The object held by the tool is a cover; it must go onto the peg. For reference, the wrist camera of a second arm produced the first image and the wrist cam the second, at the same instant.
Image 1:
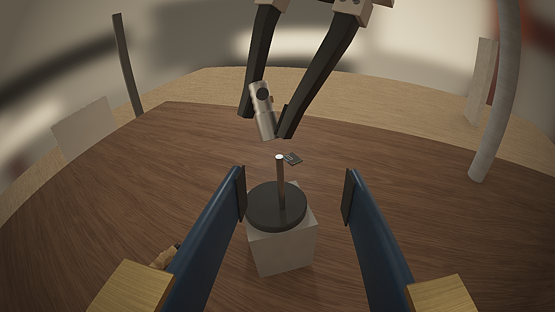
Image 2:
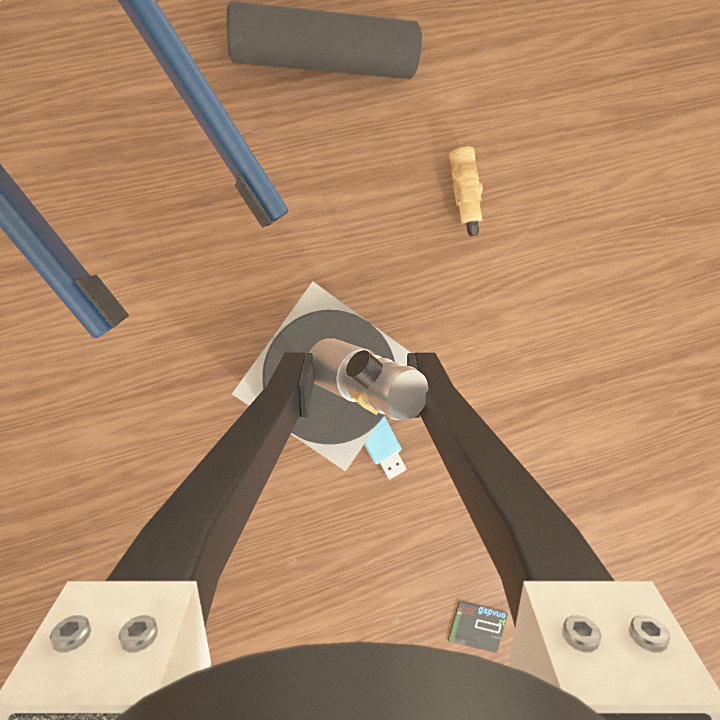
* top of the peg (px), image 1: [279, 156]
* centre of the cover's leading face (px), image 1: [271, 139]
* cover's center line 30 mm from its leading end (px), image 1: [260, 94]
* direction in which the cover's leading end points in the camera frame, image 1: [0.24, 0.96, 0.15]
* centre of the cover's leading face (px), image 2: [327, 362]
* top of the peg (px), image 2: [315, 375]
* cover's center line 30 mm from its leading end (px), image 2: [389, 387]
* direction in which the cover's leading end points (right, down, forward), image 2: [-0.55, -0.20, 0.81]
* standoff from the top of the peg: 14.8 mm
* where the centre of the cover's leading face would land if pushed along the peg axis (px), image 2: [323, 362]
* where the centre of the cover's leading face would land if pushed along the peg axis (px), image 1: [272, 158]
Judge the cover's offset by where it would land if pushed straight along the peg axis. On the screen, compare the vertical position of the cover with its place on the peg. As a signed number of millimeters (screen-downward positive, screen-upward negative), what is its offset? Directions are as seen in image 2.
-3.9 mm
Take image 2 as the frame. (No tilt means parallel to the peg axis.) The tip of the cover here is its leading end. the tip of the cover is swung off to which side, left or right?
left
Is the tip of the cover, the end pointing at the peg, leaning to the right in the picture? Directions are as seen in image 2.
No
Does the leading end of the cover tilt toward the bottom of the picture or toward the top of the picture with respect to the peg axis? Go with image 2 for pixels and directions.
up
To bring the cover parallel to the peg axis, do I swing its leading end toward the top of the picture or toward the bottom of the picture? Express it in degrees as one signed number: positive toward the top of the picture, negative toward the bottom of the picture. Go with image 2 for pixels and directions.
-12
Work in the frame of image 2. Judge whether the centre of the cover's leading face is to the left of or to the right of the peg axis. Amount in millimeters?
right, 2.3 mm
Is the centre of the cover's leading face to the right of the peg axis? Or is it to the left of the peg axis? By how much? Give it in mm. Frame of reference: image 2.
right, 2.3 mm
